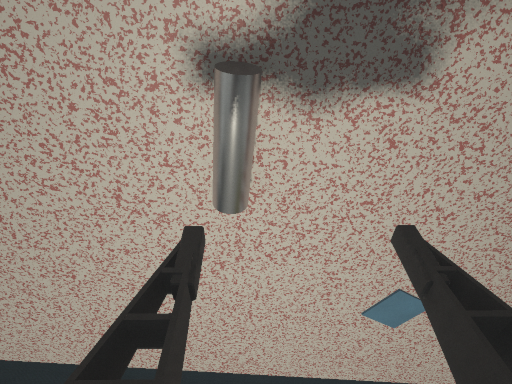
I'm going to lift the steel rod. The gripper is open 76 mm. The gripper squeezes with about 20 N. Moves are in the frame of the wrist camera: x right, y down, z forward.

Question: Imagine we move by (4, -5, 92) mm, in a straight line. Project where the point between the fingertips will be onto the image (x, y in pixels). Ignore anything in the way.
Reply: (285, 209)

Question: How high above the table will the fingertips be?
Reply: 45 mm

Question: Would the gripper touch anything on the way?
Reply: No.
